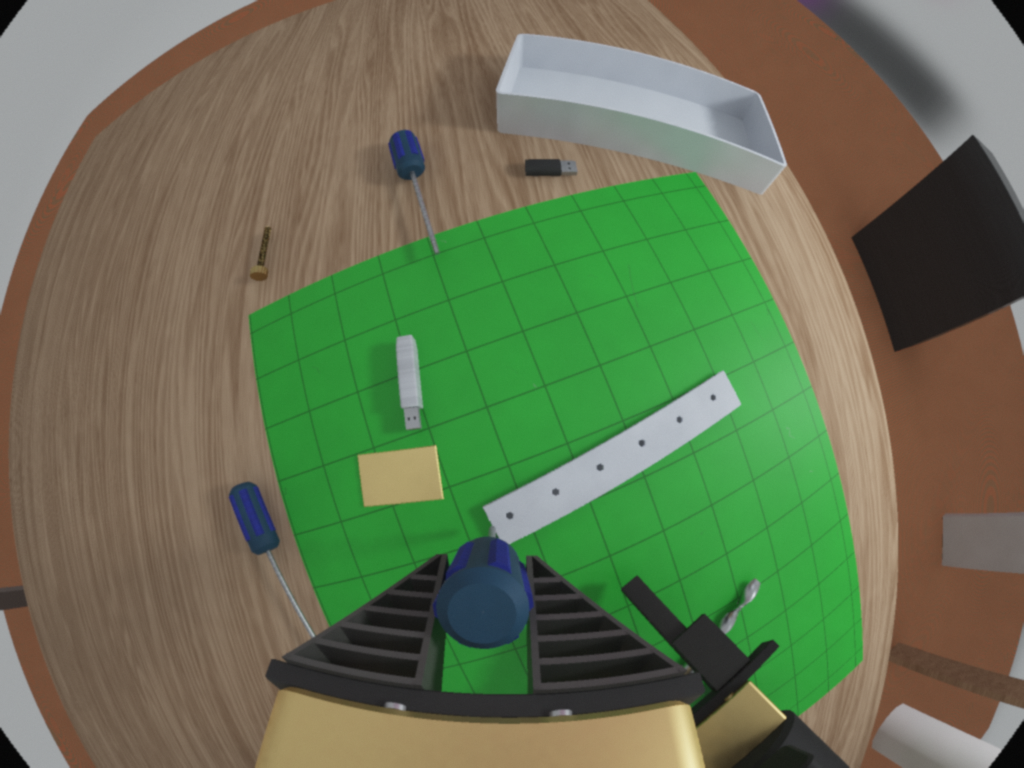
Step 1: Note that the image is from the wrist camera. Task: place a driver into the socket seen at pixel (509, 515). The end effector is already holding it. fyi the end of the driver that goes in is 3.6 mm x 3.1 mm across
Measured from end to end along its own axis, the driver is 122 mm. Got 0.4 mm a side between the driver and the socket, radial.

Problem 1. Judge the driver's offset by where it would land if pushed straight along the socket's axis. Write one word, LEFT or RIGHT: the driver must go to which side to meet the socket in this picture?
RIGHT
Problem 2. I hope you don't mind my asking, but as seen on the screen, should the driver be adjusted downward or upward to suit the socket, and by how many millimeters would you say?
Upward, 6.0 mm
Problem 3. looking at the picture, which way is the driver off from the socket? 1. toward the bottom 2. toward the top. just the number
1
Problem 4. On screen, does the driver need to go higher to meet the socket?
Yes
